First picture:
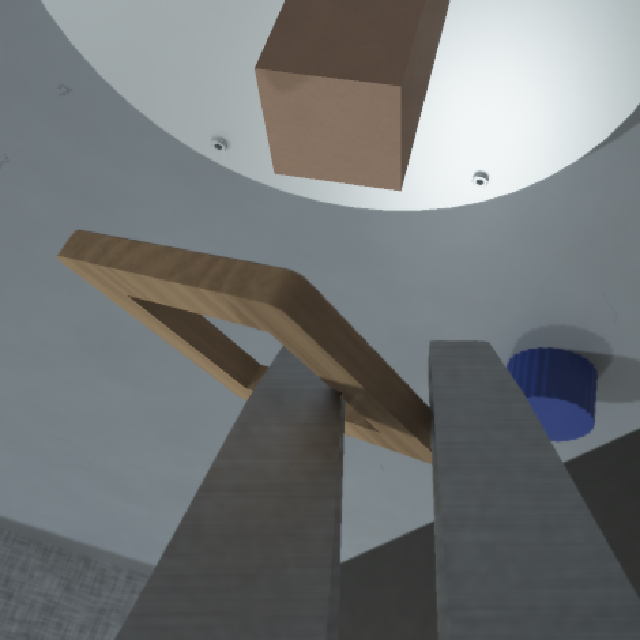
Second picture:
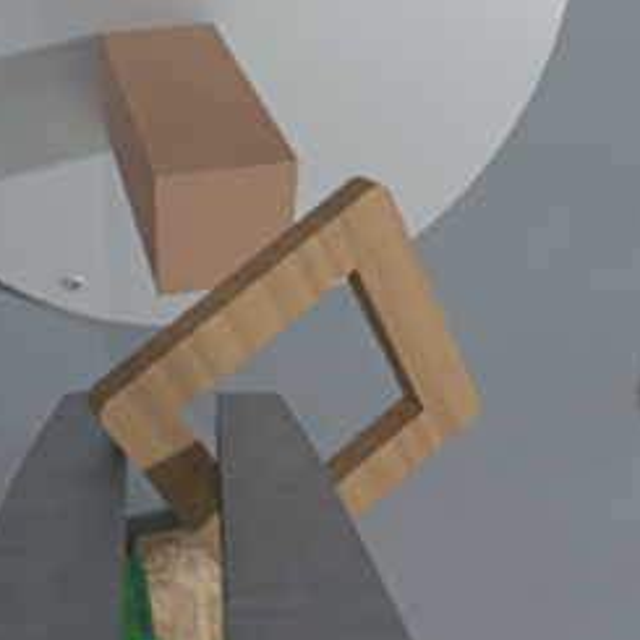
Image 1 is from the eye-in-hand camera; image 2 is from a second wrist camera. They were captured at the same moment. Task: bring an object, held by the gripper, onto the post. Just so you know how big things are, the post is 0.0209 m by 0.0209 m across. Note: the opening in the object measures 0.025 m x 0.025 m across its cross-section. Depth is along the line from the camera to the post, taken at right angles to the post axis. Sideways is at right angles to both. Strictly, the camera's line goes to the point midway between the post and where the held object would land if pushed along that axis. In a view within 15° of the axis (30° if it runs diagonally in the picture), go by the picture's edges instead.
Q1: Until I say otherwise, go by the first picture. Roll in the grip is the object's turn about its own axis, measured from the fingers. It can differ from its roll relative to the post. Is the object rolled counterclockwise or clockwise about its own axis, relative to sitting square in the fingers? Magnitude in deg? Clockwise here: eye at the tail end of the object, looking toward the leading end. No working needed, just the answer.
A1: 30° counterclockwise
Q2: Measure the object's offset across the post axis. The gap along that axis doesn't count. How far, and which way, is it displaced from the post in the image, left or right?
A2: 1.0 mm right
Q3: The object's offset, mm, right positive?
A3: 1.0 mm
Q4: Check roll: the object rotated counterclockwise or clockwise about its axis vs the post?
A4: counterclockwise
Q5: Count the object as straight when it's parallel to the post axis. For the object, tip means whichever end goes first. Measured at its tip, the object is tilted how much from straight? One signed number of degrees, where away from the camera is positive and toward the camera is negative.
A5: -15°
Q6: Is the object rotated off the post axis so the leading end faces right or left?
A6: right
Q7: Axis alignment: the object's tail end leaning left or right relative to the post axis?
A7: left
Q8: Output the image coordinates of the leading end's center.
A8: [271, 336]
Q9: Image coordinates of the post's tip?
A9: [332, 133]
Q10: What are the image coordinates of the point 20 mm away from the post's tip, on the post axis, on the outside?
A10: [297, 234]
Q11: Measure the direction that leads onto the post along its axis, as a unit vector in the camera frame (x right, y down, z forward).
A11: [0.19, -0.81, 0.56]
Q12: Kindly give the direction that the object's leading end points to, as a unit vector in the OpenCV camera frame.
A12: [0.43, -0.84, 0.34]
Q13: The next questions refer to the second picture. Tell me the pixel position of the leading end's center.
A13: [293, 395]
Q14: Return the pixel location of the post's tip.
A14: [226, 231]
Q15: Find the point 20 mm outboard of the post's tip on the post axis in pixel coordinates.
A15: [263, 312]
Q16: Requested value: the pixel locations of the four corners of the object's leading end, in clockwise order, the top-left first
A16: [78, 394], [361, 167], [460, 395], [234, 587]
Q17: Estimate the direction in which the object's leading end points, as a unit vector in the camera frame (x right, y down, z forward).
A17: [-0.44, -0.40, 0.80]
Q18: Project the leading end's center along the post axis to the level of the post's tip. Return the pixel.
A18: [220, 230]
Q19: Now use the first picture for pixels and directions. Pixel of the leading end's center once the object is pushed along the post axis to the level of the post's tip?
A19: [338, 136]
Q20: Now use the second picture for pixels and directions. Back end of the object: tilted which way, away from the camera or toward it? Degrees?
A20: Toward the camera, 5°
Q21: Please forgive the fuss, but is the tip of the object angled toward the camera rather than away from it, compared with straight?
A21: No
